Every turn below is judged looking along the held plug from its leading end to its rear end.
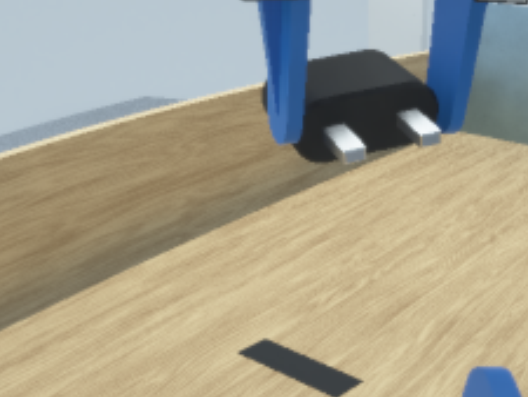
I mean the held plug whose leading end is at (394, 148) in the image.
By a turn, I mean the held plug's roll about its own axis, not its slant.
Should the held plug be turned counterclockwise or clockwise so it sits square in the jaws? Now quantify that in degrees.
Clockwise, 9°

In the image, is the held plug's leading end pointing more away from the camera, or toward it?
Toward
